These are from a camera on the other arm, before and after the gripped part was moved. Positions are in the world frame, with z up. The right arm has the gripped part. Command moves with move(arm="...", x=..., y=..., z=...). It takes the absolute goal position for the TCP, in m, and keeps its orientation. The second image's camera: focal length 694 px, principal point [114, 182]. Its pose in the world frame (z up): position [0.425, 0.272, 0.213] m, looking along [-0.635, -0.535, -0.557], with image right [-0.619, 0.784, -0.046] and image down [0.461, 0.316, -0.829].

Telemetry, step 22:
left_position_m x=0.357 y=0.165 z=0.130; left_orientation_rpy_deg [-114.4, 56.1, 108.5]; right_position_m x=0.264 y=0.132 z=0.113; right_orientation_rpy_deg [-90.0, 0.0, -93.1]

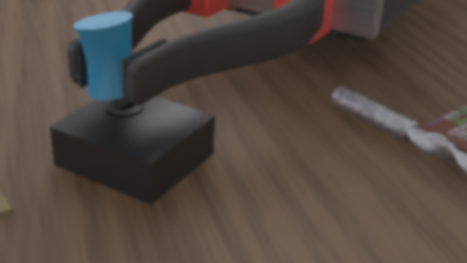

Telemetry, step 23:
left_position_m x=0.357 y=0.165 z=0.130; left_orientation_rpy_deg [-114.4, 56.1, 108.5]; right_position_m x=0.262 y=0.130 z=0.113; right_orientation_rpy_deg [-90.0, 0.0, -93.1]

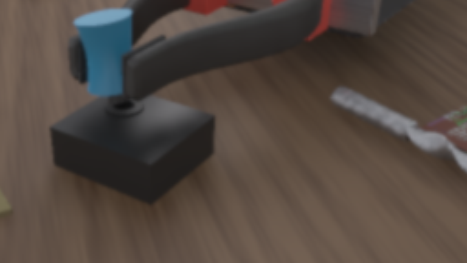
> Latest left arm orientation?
[-114.4, 56.1, 108.5]

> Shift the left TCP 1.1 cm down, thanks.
move(arm="left", x=0.357, y=0.165, z=0.119)
